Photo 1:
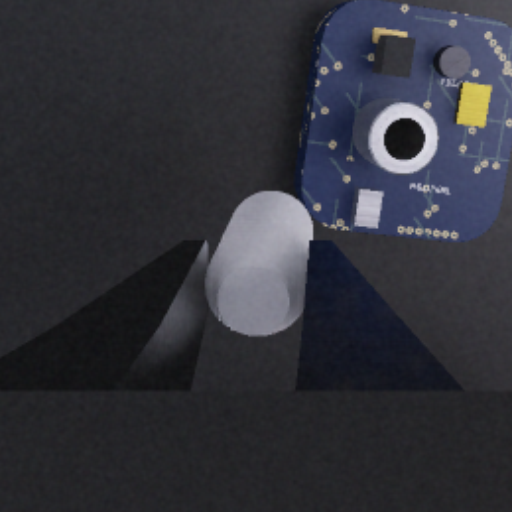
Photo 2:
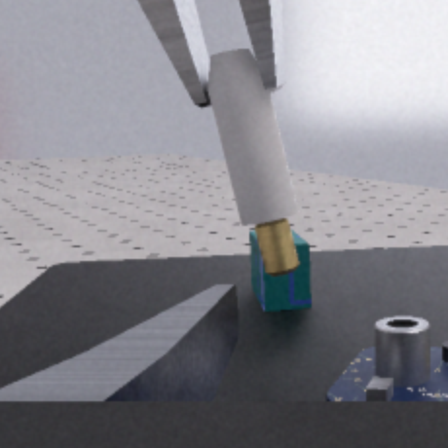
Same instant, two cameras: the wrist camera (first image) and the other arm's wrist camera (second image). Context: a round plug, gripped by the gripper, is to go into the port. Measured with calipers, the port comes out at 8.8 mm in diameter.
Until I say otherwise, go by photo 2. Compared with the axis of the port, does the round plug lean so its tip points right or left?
right
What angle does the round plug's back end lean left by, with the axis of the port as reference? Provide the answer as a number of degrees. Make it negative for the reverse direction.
11
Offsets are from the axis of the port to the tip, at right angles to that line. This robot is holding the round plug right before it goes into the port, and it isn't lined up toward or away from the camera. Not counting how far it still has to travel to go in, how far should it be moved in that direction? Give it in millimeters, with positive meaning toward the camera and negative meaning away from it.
-7.5 mm
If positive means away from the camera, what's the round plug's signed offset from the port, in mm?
-7.5 mm
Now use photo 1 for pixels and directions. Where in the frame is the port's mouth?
[404, 139]
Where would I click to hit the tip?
[275, 215]
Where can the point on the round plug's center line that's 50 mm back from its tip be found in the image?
[255, 291]
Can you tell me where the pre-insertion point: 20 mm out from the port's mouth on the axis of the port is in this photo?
[434, 151]
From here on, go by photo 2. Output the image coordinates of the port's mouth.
[402, 323]
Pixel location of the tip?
[283, 272]
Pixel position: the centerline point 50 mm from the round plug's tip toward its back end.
[234, 70]
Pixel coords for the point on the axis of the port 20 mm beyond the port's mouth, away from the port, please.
[401, 250]
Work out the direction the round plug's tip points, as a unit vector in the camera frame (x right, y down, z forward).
[0.20, 0.96, 0.19]
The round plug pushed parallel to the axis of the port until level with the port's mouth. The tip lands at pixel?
[285, 335]
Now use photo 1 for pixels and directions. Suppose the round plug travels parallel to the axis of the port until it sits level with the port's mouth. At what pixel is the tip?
[264, 200]
